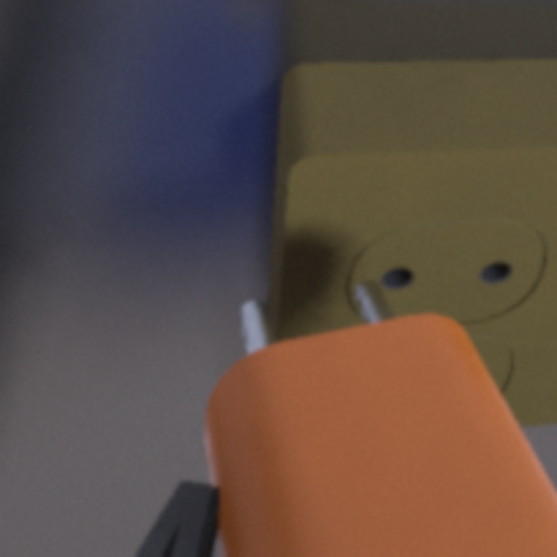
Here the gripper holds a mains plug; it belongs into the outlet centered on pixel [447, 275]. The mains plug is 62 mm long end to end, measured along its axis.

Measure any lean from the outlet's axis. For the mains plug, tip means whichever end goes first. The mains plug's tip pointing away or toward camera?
away
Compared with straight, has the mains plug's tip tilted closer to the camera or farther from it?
Farther from the camera.
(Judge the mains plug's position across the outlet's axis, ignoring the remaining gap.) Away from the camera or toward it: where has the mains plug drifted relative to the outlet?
Toward it
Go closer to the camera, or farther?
Farther.
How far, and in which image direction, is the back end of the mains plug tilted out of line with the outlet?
11° to the right
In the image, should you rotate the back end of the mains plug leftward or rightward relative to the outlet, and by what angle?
Leftward, 11°
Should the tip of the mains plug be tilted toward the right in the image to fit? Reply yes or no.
yes
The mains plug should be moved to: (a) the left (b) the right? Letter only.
b
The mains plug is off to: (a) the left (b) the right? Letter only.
a
